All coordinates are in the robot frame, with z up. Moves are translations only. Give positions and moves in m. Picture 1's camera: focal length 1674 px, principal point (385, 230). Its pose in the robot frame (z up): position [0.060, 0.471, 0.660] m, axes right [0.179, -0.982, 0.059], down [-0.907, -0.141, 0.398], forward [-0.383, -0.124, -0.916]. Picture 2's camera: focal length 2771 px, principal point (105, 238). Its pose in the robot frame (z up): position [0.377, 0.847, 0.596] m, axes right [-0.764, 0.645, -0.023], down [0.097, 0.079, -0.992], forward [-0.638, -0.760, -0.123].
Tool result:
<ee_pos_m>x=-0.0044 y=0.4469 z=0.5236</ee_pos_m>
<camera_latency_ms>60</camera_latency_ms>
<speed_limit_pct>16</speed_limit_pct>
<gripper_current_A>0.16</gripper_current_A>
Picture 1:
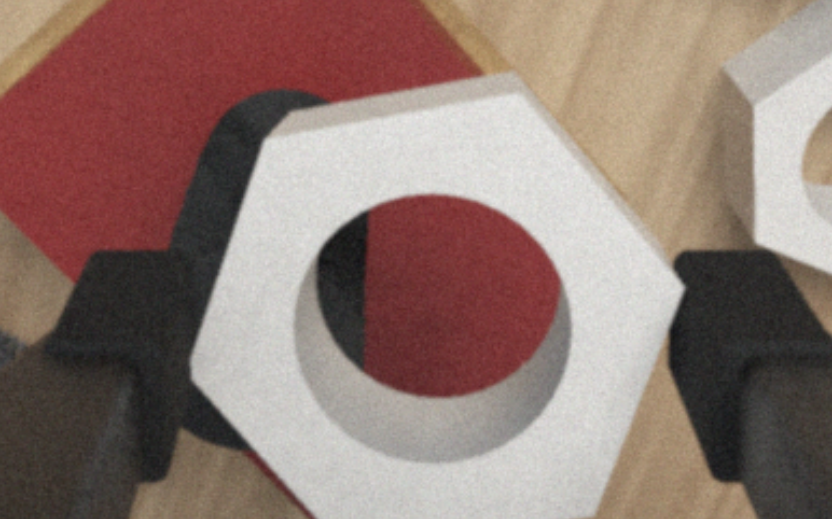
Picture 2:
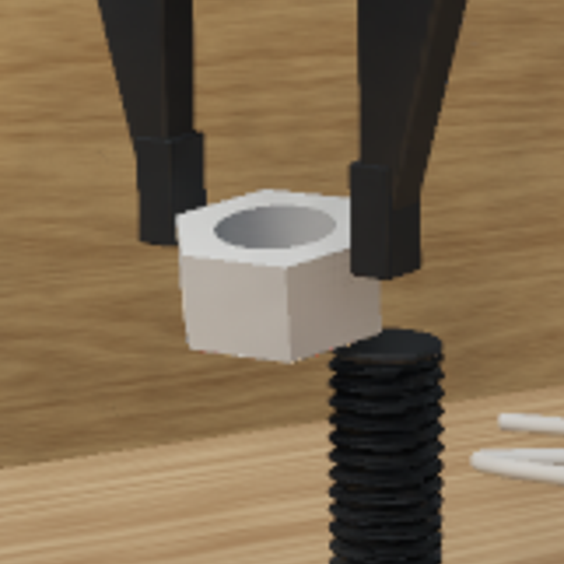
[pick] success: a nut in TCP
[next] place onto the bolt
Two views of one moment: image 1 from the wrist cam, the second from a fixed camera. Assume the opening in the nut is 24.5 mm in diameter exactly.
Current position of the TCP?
x=-0.0044 y=0.4469 z=0.5236
